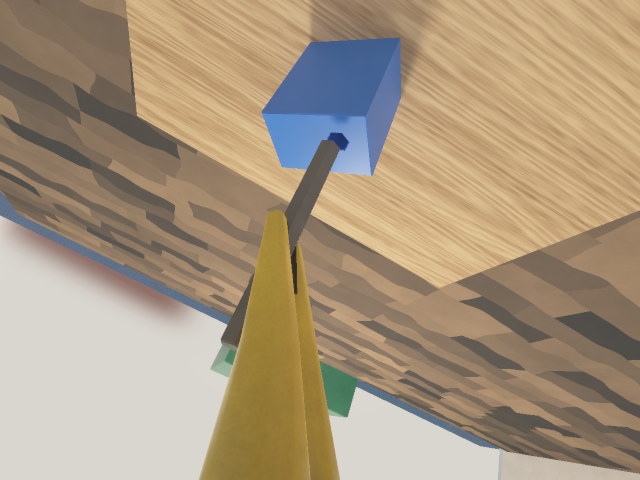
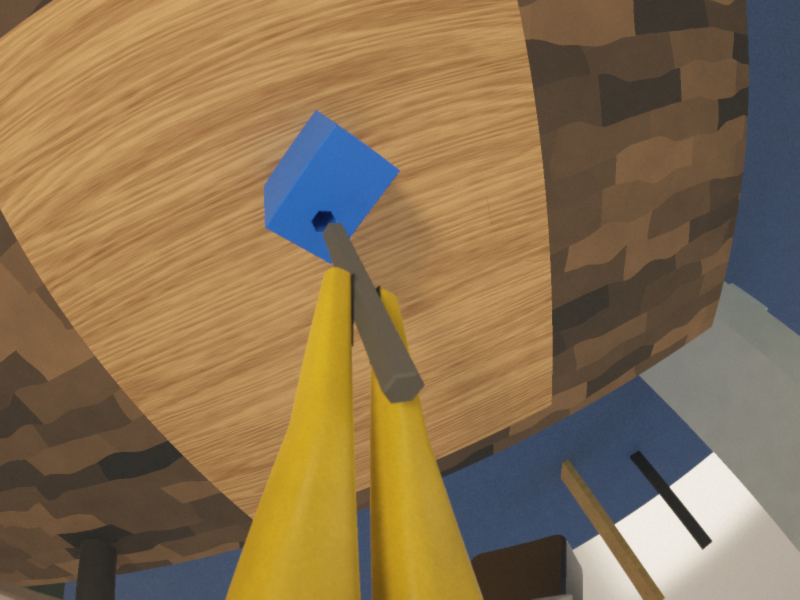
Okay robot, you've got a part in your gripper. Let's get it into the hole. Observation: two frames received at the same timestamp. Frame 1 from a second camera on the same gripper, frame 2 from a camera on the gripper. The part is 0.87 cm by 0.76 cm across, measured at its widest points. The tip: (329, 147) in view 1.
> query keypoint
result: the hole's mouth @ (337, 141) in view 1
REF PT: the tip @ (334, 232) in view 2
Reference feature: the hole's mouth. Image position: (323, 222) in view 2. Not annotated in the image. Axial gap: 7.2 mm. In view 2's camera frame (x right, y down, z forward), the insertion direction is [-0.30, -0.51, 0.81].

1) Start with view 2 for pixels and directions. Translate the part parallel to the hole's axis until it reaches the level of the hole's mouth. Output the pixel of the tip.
(331, 225)

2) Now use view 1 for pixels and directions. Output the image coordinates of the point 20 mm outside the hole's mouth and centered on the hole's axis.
(321, 176)

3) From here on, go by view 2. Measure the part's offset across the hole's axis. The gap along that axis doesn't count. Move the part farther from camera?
No

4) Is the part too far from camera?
Yes

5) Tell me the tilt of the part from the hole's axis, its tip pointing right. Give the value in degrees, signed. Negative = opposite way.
0

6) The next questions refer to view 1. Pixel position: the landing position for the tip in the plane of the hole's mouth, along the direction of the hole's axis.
(335, 135)

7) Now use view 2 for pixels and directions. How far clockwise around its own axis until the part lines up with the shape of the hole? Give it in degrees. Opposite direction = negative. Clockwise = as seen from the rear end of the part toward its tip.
4

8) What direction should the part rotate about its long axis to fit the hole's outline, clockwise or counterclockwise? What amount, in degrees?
4° clockwise

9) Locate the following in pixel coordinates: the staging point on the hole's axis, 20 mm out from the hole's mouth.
(332, 243)

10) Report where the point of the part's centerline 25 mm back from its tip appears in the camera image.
(347, 263)

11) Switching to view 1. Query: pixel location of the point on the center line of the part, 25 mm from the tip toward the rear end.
(306, 195)

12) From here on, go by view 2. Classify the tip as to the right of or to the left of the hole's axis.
Right

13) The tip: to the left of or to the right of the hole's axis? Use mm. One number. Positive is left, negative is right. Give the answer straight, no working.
-1.9

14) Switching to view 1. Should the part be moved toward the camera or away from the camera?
away from the camera

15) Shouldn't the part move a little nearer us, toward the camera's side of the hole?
No
